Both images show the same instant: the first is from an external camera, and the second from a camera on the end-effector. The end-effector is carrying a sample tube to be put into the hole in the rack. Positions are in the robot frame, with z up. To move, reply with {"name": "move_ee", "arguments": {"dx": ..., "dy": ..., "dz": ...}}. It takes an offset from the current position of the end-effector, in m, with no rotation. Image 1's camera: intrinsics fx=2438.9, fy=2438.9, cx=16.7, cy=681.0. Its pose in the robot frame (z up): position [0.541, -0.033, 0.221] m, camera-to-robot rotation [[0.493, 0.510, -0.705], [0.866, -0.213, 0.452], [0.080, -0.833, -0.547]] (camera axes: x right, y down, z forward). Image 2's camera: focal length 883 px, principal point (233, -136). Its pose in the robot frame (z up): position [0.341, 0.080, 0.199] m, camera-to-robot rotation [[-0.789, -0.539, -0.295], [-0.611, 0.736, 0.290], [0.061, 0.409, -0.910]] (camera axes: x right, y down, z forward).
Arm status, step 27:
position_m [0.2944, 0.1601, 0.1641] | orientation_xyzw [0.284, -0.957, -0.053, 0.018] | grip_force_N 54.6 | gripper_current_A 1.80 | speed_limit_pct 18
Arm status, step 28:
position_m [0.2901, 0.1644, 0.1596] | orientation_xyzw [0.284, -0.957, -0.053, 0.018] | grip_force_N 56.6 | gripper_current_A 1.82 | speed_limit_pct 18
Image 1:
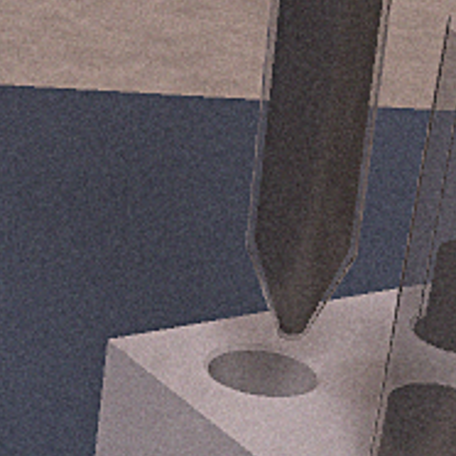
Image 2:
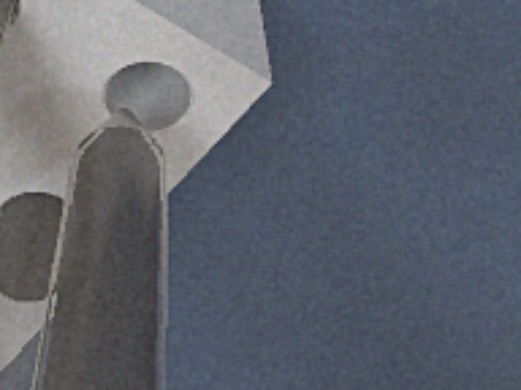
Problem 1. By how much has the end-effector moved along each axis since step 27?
[-0.0043, 0.0043, -0.0045]
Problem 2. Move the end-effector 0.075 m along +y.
{"name": "move_ee", "arguments": {"dx": 0.0000, "dy": 0.0750, "dz": 0.0000}}
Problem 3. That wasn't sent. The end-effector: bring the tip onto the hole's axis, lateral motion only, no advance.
{"name": "move_ee", "arguments": {"dx": -0.0048, "dy": -0.0004, "dz": 0.0000}}
